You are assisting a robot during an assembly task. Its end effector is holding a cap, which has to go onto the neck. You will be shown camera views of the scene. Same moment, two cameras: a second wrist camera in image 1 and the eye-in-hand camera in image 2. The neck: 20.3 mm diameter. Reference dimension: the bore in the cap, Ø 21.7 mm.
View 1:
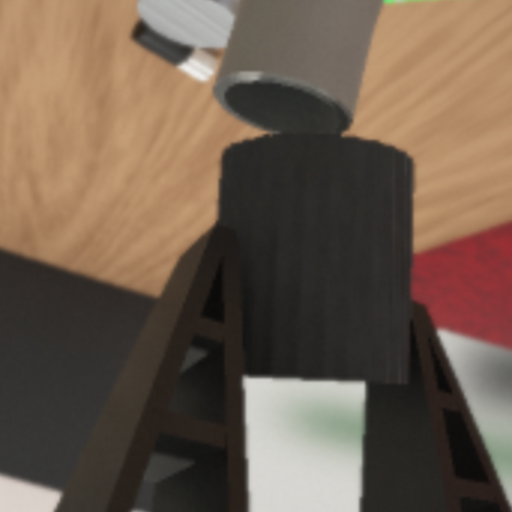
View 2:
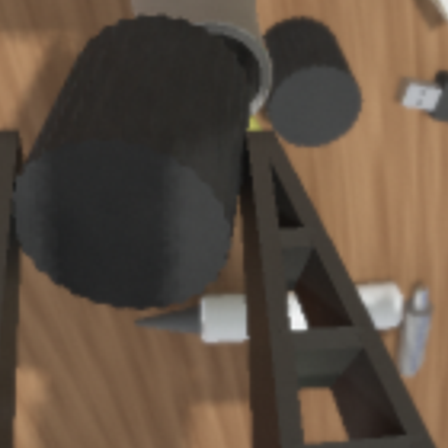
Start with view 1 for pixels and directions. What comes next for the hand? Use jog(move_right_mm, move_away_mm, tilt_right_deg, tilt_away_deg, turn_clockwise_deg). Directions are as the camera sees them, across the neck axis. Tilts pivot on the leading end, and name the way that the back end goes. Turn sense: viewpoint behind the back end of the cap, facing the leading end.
jog(-6.8, -3.7, -11, -4, 0)
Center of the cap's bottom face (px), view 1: (317, 161)
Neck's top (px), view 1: (281, 109)
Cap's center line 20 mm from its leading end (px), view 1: (311, 300)
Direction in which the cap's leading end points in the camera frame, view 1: [0.05, -0.98, 0.21]
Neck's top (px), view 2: (208, 80)
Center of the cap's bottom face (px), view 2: (160, 96)
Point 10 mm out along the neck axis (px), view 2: (214, 115)
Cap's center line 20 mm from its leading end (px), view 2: (135, 176)
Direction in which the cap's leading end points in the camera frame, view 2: [0.20, -0.50, 0.84]
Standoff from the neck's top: 4.8 mm
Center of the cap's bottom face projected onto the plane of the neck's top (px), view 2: (159, 80)
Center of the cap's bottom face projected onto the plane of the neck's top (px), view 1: (325, 131)
